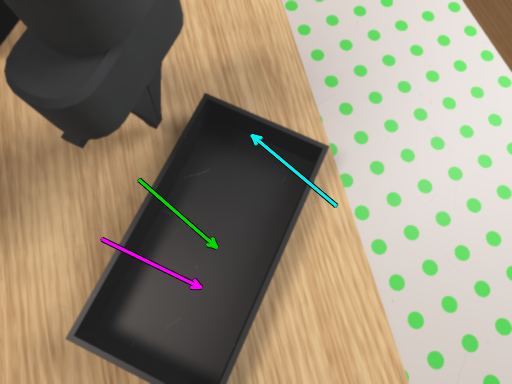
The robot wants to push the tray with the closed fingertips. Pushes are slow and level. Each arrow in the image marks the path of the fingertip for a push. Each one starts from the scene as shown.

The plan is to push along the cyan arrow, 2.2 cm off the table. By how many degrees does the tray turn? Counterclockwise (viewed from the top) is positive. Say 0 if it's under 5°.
29

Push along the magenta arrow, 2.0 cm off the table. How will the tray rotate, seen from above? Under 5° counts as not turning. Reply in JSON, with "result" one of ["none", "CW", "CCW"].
{"result": "CCW"}
